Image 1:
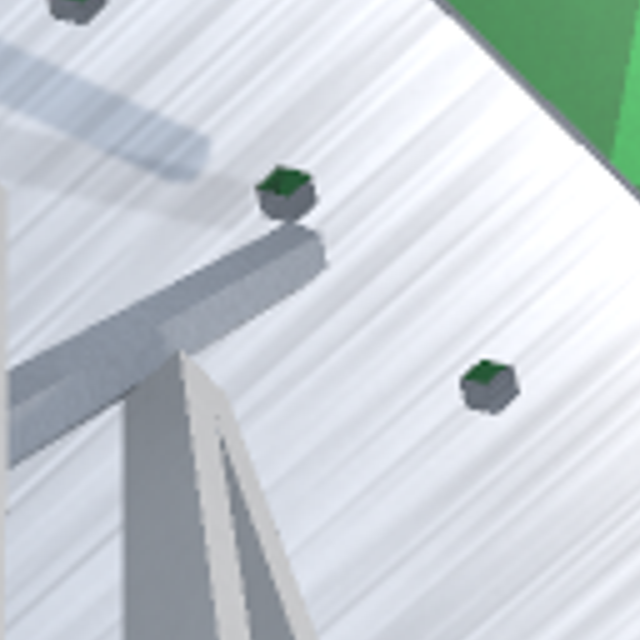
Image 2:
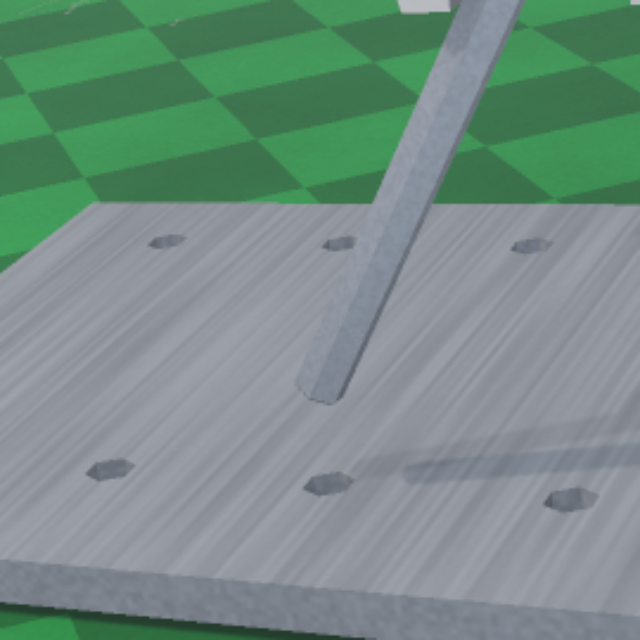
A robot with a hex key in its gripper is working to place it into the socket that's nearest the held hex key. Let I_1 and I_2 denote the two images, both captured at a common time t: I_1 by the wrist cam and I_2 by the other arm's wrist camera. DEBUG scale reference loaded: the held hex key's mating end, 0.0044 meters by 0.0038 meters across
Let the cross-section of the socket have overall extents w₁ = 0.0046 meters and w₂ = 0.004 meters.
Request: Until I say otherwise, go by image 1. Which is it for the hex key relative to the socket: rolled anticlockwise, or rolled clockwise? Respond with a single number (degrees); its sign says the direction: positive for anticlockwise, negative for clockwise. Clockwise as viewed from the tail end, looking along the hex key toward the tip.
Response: 0

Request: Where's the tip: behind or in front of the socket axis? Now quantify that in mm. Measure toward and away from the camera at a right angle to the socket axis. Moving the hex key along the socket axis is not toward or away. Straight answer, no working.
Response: 0.1 mm behind

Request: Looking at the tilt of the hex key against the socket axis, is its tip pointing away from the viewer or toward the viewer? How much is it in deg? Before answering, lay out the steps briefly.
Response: Tip at [298, 253]
30 mm back along its center line: [130, 349]
If it were straight, that would be at [356, 521]
The difference has a component of 173.6 px toward the viewer
At about 16.45 px/mm, that's 173.6 / 16.45 = 10.6 mm
Its tail end leans asin(10.6 / 30) = 21° that way, so its tip points away from the viewer
Final answer: 21 deg away

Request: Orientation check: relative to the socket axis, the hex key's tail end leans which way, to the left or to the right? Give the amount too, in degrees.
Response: 20 deg left
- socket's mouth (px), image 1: [286, 195]
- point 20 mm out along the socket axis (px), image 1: [319, 344]
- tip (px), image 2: [317, 391]
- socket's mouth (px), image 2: [329, 484]
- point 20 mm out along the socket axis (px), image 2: [300, 252]
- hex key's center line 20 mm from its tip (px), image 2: [416, 171]
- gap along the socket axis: 8.3 mm
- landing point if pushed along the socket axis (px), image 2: [328, 483]
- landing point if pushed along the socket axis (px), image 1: [286, 196]
